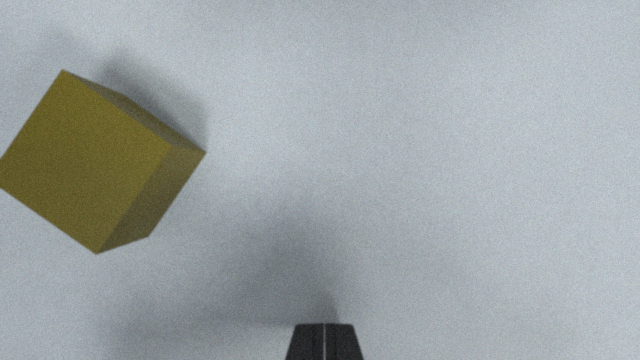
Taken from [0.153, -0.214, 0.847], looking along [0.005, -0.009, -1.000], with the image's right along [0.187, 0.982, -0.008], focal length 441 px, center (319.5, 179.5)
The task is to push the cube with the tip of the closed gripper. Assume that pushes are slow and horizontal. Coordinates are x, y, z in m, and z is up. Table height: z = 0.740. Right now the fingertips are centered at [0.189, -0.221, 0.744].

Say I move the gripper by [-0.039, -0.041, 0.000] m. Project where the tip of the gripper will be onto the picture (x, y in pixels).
[119, 200]

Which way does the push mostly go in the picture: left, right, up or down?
left

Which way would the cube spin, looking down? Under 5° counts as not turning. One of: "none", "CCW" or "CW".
CW

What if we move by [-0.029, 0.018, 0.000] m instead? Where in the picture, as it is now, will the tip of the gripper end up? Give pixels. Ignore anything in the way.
[376, 194]

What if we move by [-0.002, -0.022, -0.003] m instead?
[232, 332]
